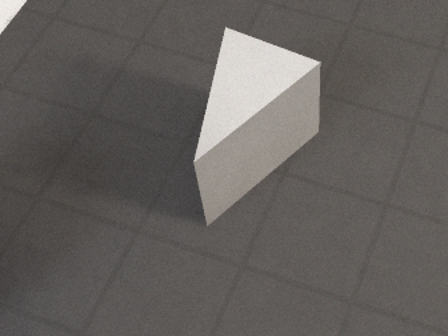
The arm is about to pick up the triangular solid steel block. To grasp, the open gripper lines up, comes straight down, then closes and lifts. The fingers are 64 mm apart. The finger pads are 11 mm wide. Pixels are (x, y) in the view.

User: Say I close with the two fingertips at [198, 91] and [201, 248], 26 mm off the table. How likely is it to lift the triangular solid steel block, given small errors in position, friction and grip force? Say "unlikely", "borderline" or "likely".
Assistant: borderline
